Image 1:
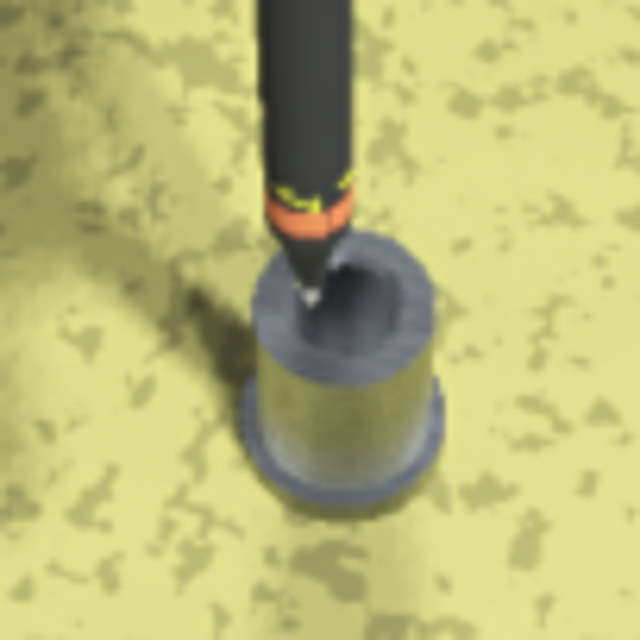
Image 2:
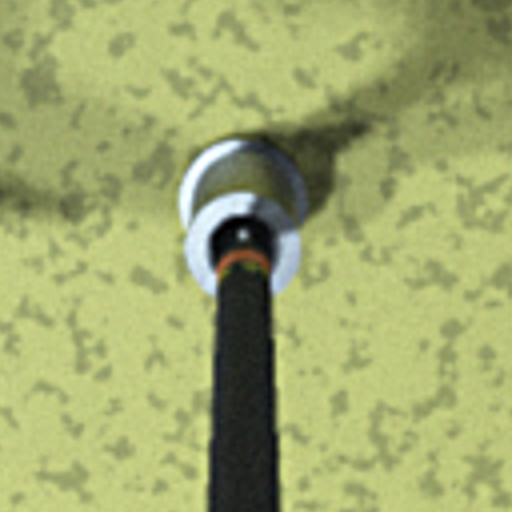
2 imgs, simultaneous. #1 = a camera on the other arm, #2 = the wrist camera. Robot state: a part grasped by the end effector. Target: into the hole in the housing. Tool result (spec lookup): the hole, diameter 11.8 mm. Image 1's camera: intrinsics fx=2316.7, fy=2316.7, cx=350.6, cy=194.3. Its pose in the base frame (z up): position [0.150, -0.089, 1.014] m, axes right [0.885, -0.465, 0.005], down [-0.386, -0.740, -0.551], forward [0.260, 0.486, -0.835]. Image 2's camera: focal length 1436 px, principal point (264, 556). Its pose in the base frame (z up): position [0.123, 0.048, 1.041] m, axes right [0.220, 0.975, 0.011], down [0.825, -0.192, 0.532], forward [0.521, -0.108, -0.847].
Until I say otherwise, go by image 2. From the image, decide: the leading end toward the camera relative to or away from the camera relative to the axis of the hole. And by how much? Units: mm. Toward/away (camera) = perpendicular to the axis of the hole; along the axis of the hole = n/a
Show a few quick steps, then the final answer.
Image 2: leading end at (244, 234), hole at (243, 250)
Image 1: leading end at (310, 300), hole at (344, 305)
Let g be the gap along the axis, d the offset away from image 2's camera, and s the offset to the right in image 2
s ≈ 0.1 mm
In image 2 it looks -2.8 mm out along the axis: 0.35 g + 0.94 d = -2.8
In image 1 it looks 0.5 mm out along the axis: 0.51 g + 0.22 d + 0.83 s = 0.5
Solving: g = 2.5 mm, d = -3.9 mm
Final answer: toward, 3.9 mm
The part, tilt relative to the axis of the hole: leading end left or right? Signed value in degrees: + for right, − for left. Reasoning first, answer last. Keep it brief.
Leading end at (244, 234)
50 mm back along its center line: (244, 351)
If it were straight, that would be at (244, 351)
The difference has a component of 0.0 px left
At about 6.79 px/mm, that's 0.0 / 6.79 = 0.0 mm
Its rear end leans asin(0.0 / 50) = 0° that way
Final answer: 0
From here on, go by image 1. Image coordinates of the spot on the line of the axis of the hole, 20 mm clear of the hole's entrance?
(345, 206)
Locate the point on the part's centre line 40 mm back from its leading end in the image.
(306, 85)
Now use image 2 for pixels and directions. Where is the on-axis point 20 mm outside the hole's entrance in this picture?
(243, 292)
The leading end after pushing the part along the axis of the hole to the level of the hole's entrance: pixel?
(244, 229)
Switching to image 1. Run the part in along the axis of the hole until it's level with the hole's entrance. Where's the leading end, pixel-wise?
(310, 311)
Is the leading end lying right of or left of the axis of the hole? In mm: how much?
left, 3.8 mm
